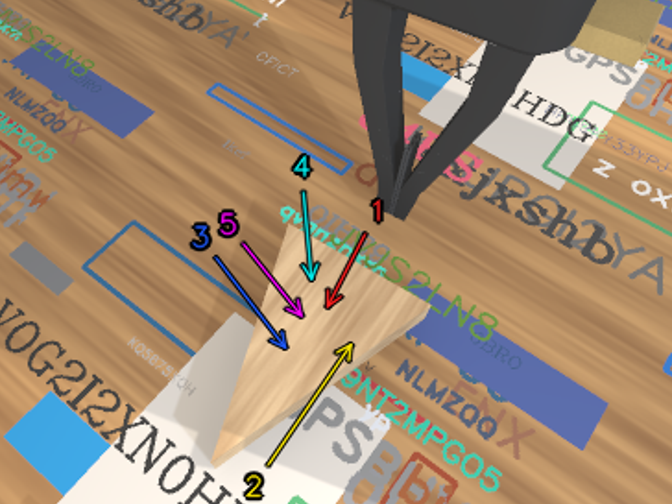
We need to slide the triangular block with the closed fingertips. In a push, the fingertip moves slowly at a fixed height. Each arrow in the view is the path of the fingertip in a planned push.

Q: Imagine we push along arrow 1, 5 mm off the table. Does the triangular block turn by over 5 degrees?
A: No
